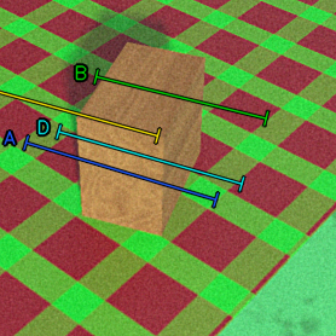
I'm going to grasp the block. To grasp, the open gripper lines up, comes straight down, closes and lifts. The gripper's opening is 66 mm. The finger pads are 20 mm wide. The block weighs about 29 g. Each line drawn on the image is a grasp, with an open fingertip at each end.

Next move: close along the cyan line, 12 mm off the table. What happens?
It's held firmly, and lifts cleanly.
